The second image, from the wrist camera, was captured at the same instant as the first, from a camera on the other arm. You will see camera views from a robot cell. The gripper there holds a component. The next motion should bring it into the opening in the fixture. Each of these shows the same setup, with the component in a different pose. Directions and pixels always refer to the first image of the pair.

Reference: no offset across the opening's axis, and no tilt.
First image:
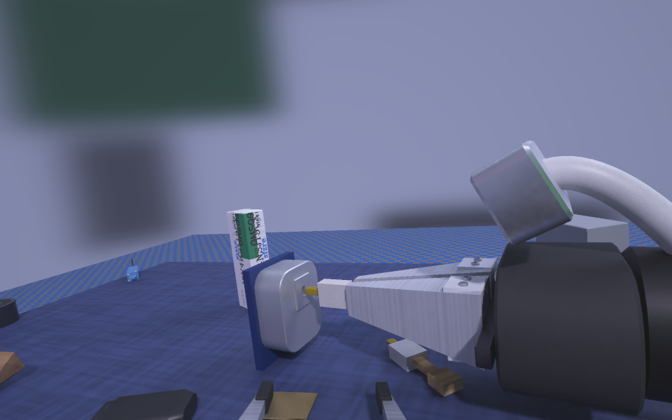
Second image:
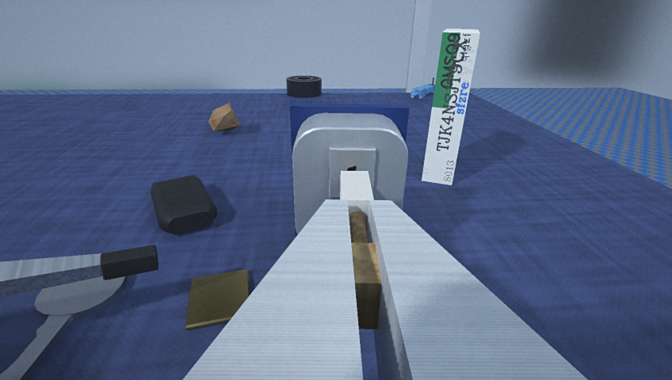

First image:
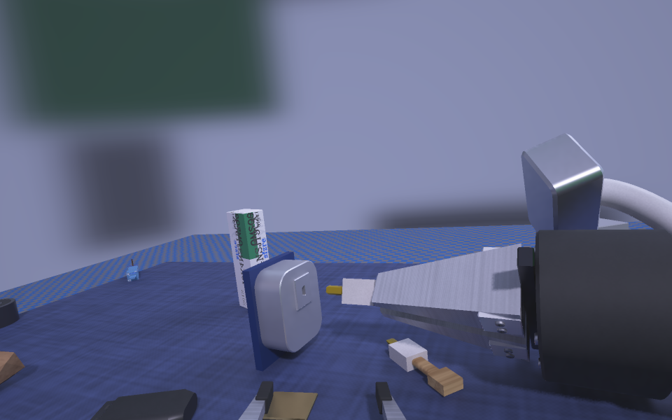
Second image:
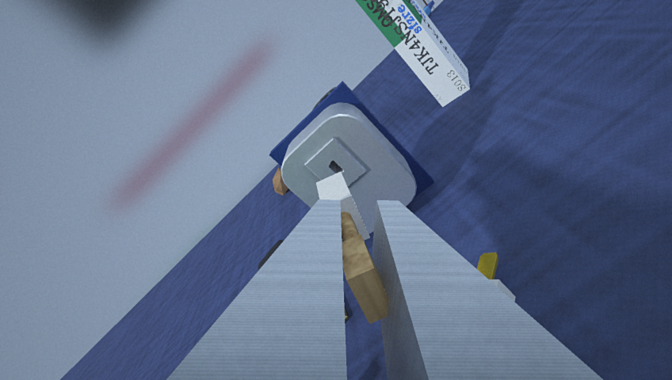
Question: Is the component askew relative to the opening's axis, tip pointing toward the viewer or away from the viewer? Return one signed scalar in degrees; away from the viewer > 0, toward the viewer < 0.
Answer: -8.6
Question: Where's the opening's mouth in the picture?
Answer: (303, 290)

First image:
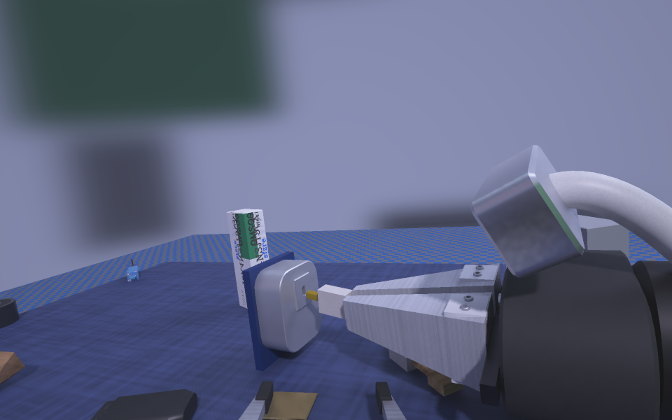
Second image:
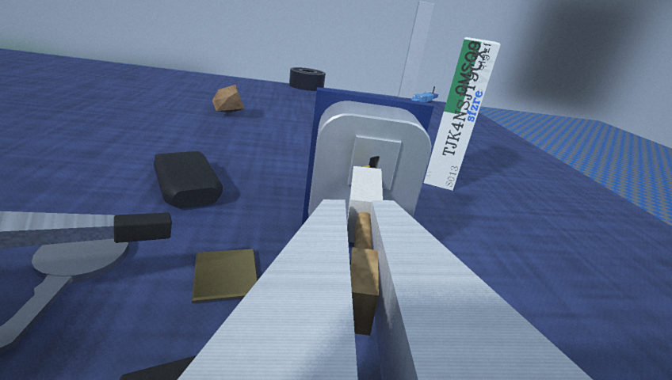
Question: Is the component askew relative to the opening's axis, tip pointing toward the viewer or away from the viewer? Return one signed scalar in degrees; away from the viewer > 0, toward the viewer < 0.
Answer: 2.2
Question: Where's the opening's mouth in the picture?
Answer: (303, 290)

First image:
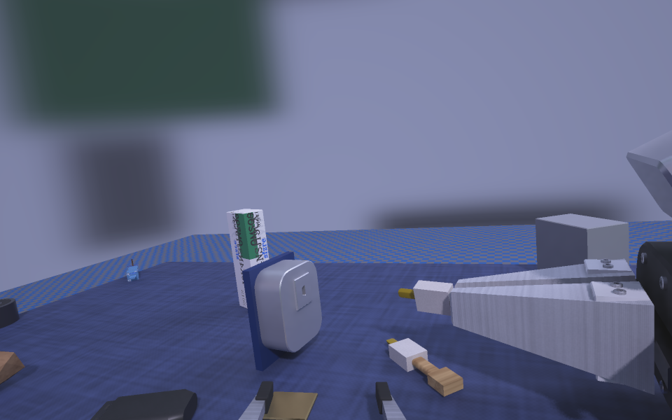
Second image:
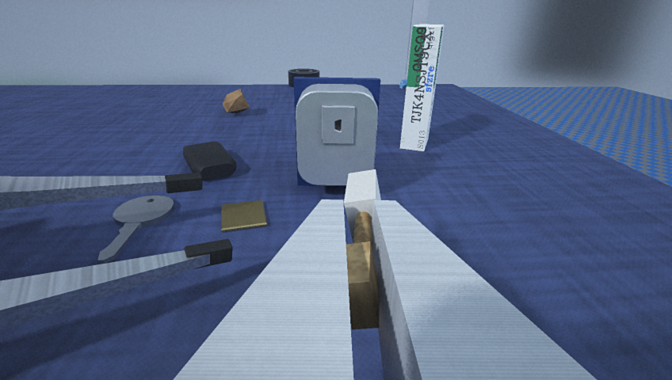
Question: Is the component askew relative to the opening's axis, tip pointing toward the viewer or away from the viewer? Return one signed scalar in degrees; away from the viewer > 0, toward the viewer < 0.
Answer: 5.3
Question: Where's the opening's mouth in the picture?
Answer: (303, 290)

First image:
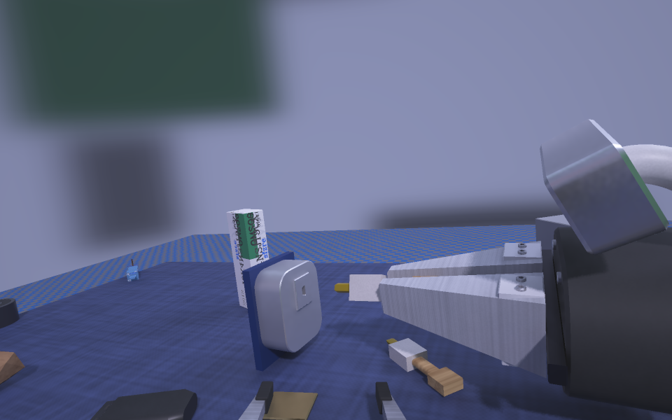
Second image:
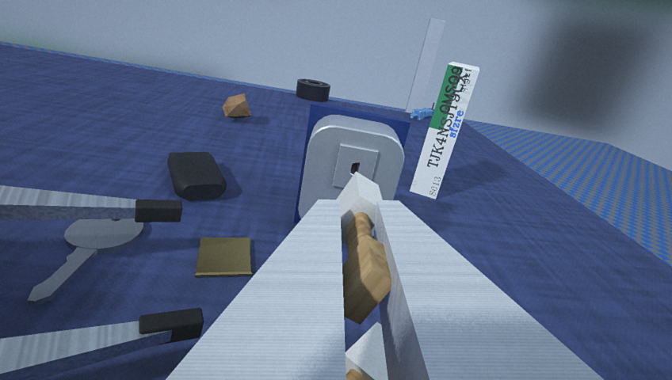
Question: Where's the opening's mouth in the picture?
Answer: (303, 290)

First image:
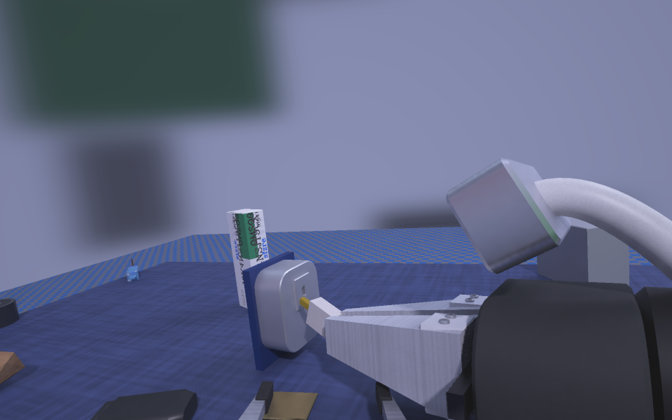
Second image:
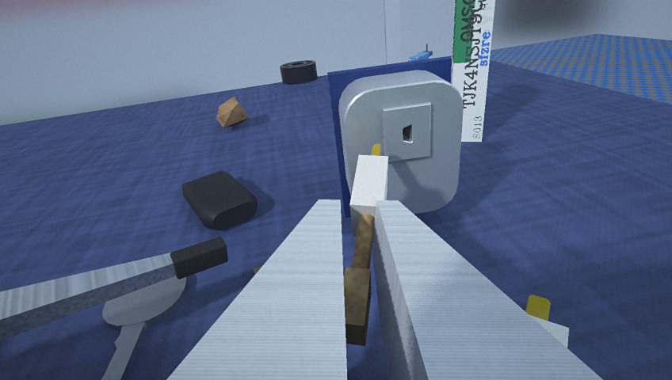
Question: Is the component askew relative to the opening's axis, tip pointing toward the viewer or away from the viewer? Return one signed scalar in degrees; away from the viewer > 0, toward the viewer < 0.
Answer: 8.6
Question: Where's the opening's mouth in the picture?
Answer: (303, 290)
